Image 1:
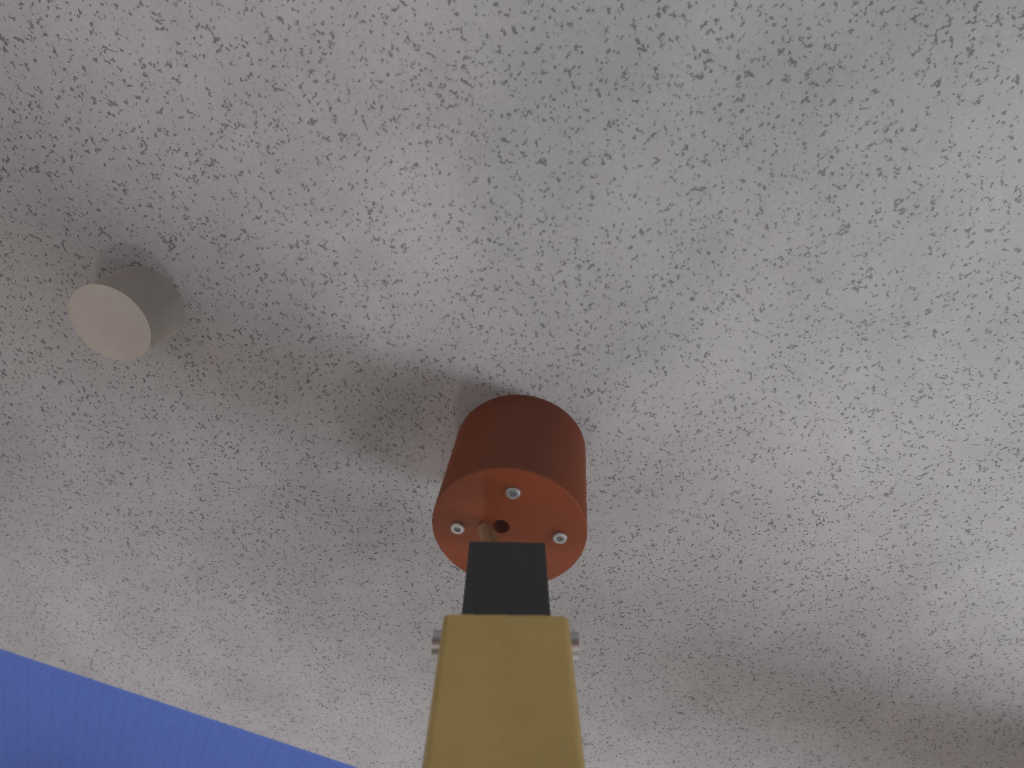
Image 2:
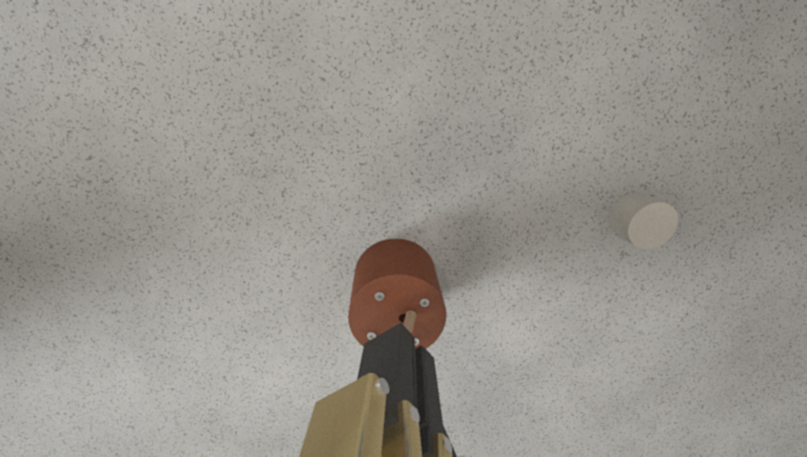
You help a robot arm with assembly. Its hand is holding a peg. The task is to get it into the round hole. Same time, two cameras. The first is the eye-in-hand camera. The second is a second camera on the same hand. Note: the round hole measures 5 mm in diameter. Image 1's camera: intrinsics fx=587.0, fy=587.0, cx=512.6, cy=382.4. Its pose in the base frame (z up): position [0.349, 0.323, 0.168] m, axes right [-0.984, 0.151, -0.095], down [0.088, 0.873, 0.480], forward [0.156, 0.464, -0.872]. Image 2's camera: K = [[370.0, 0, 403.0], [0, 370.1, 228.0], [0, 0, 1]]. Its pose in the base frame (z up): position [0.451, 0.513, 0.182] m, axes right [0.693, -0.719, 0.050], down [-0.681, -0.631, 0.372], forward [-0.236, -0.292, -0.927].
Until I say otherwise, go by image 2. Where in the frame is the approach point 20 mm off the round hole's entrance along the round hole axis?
[406, 347]
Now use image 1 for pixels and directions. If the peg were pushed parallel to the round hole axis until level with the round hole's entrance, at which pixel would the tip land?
[485, 526]
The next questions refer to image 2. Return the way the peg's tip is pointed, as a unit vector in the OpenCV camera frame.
[0.21, -0.57, 0.79]
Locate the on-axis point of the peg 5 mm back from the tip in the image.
[409, 322]
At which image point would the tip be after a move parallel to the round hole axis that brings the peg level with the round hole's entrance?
[411, 312]
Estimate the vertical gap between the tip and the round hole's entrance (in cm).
0.08 cm
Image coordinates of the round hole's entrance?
[403, 318]
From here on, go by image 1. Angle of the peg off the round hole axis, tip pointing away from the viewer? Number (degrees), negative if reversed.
+5
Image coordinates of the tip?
[484, 528]
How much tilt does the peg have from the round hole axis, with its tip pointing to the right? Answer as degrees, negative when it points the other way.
-20
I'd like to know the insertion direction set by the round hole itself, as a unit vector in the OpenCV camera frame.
[0.10, -0.48, 0.87]
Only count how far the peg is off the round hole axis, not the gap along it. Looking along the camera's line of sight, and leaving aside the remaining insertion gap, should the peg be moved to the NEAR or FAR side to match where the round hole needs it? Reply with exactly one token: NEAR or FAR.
NEAR
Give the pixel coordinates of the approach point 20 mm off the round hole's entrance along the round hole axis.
[492, 579]
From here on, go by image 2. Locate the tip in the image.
[411, 313]
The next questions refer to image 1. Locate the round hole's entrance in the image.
[500, 526]
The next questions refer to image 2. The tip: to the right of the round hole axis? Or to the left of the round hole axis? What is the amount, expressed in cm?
right, 0.38 cm
